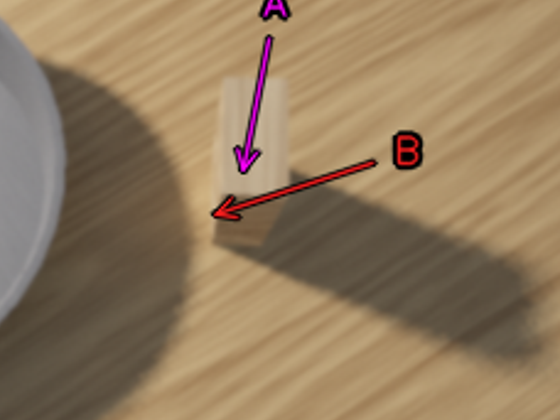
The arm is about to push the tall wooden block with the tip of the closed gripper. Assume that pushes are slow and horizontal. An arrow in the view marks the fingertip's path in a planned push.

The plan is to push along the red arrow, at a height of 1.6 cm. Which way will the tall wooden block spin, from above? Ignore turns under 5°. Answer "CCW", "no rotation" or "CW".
CW
